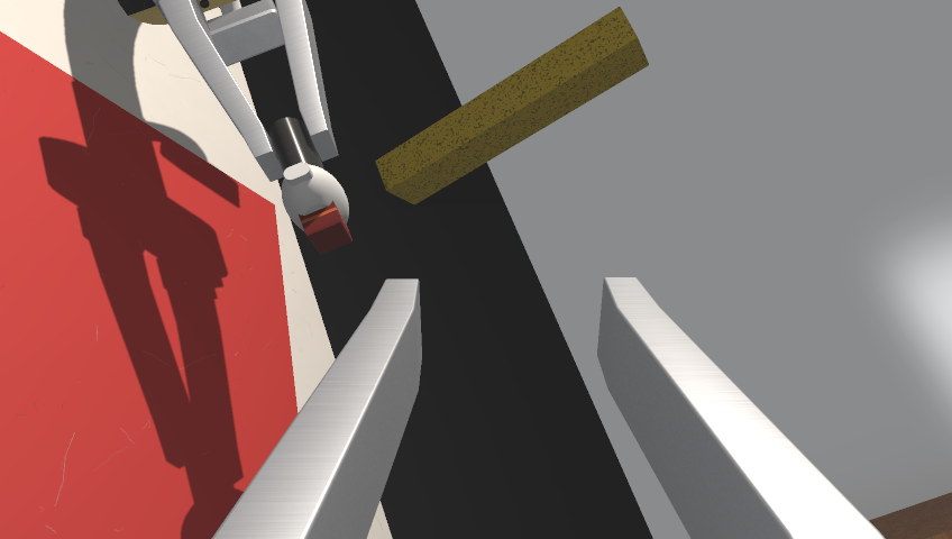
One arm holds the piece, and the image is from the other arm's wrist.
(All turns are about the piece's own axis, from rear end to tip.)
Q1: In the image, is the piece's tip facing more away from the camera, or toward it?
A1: Toward
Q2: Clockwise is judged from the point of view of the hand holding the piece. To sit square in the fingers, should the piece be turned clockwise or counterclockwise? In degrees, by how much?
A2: Counterclockwise, 2 degrees
